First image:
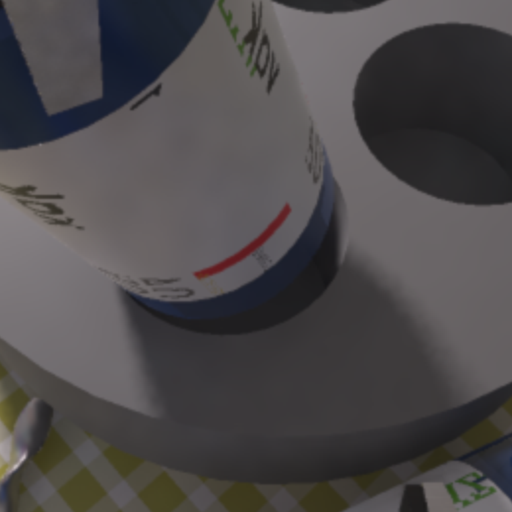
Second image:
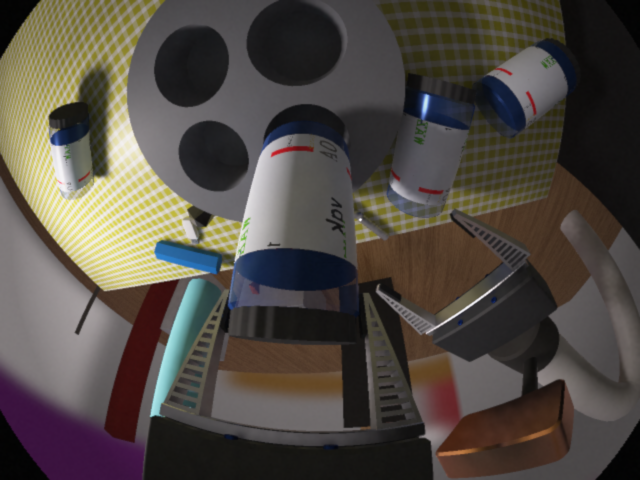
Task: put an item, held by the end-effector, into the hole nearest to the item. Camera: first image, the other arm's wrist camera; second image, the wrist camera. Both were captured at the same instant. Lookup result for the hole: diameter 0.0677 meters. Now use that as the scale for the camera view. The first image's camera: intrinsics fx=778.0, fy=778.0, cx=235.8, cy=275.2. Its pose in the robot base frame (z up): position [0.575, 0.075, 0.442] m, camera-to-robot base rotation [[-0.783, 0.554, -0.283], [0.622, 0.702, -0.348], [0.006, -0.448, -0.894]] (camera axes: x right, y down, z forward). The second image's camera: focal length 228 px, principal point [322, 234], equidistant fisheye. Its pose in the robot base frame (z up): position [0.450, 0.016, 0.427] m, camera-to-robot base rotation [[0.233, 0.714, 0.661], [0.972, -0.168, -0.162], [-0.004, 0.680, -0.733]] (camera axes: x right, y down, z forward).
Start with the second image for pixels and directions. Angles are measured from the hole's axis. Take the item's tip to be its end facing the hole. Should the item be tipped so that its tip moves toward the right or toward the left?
Its tip should move toward the right.

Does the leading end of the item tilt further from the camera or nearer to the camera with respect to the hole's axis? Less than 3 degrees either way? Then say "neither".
nearer

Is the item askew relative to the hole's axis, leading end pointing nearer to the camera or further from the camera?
nearer

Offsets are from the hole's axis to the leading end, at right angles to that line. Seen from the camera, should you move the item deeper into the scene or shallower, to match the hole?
Shallower

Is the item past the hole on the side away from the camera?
Yes
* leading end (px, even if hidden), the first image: [214, 203]
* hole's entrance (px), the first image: [225, 220]
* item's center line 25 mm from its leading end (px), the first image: [181, 159]
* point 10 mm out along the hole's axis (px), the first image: [224, 200]
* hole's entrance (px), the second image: [306, 146]
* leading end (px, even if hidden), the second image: [305, 155]
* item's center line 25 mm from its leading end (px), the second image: [303, 179]
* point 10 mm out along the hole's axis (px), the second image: [305, 151]
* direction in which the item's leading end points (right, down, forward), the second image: [0.01, -0.87, 0.49]
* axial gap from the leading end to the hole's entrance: 10.6 mm
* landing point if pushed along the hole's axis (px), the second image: [306, 150]
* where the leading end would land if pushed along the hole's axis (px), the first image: [214, 224]

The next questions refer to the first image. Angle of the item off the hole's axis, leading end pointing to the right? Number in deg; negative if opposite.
+17

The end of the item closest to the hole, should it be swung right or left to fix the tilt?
It should be swung left.
